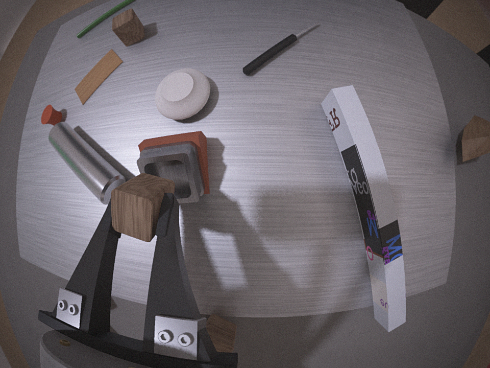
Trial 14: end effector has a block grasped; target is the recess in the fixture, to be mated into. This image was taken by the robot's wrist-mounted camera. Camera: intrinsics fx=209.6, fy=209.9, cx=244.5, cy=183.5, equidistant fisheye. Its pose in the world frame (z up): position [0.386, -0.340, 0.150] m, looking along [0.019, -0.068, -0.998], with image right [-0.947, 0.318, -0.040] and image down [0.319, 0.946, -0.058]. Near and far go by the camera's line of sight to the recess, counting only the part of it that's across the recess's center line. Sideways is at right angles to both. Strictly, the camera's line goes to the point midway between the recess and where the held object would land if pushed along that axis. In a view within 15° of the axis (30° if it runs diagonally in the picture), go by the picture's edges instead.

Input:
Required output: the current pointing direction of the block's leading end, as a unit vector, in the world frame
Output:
[-0.10, -0.34, -0.93]
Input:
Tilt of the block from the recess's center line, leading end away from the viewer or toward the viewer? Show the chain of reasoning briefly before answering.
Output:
Leading end at [155, 194]
30 mm back along its center line: [131, 216]
If it were straight, that would be at [137, 229]
The difference has a component of 6.7 px toward the viewer
At about 1.28 px/mm, that's 6.7 / 1.28 = 5.2 mm
Its rear end leans asin(5.2 / 30) = 10° that way, so its leading end points away from the viewer
Final answer: Away
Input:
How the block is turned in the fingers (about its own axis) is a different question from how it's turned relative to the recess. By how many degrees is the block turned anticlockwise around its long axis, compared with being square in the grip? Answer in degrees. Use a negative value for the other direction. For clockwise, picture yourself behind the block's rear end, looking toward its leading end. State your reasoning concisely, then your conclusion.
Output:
Across its leading end, its midline runs from [139, 190] to [172, 199]
Square in the fingers, that would run from [139, 194] to [172, 195]
So it's rolled about 14° clockwise
Final answer: -14
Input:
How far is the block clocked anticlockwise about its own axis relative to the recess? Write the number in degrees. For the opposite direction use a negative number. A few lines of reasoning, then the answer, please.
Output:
Across its leading end, its midline runs from [139, 190] to [172, 199]
Matched to the recess, that would run from [140, 195] to [172, 193]
So it's rolled about 19° clockwise
Final answer: -19
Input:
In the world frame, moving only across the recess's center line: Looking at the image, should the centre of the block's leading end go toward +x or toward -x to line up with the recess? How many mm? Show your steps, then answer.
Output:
Move to the right ≈ 2.4 mm, along [-0.59, 0.71, -0.39]
Move away from the viewer ≈ -4.1 mm, along [0.79, 0.43, -0.43]
x: 2.4 × -0.59 + -4.1 × 0.79 = -4.7 mm
Final answer: -x, 4.7 mm
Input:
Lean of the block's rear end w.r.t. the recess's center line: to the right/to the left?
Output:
Left
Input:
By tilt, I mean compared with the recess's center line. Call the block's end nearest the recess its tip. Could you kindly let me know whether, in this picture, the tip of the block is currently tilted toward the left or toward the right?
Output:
The tip is tilted toward the right.
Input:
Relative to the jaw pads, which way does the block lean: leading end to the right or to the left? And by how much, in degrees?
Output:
Right, 2°
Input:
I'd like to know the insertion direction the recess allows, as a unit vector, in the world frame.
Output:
[-0.14, -0.56, -0.81]
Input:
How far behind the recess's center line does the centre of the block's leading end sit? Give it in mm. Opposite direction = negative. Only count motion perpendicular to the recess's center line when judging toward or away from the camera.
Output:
4.1
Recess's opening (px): [167, 181]
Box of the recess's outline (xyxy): [142, 159, 192, 200]
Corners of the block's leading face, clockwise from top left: [140, 172], [175, 181], [170, 215], [139, 206]
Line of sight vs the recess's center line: 37°
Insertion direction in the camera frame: [-0.01, -0.53, 0.85]
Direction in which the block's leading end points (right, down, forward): [0.03, -0.30, 0.95]
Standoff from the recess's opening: 12.1 mm
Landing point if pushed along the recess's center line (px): [161, 183]
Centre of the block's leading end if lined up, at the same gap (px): [161, 192]
